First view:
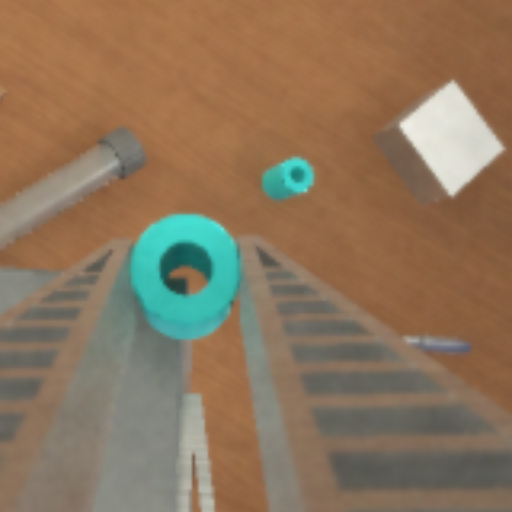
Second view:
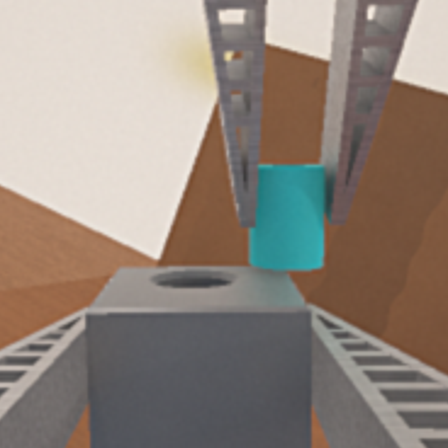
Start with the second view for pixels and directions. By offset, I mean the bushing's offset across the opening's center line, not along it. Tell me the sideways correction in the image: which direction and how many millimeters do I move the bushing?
Left, 23.6 mm
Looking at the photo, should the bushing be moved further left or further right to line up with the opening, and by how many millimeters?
Further left, 23.6 mm
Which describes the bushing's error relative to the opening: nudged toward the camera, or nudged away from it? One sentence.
It's nudged away from the camera.
